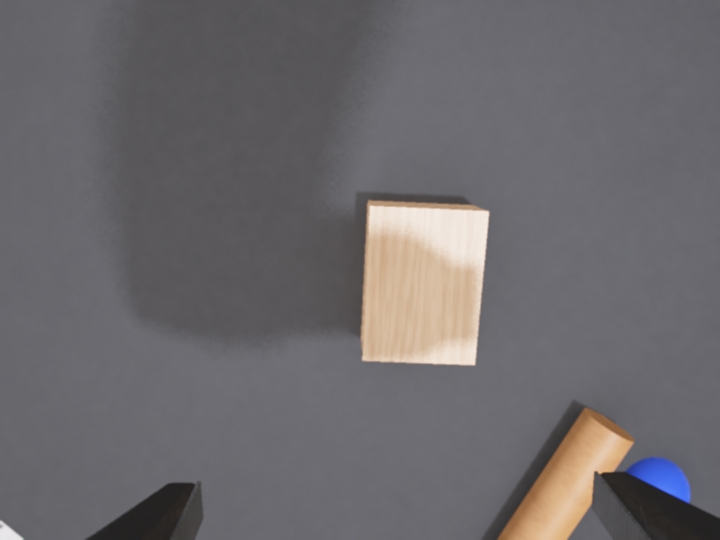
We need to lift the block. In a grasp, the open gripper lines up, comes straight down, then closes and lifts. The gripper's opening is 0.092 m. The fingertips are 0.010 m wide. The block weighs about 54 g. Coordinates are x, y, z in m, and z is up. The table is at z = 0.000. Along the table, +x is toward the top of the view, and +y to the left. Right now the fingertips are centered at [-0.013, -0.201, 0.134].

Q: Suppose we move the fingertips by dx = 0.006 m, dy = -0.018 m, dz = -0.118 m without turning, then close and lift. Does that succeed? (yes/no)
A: yes

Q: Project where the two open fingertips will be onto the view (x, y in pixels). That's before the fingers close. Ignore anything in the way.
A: [311, 325] and [519, 321]

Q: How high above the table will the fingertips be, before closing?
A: 0.016 m
